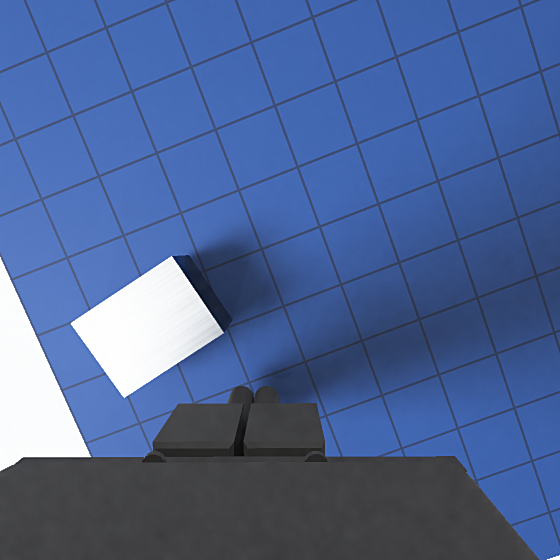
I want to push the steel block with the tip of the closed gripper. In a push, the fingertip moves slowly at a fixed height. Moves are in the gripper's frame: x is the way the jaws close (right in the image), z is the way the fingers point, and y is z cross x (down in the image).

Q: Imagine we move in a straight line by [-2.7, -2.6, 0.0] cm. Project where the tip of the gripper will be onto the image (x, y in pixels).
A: [178, 338]

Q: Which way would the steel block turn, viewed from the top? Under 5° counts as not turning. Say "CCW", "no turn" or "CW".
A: no turn
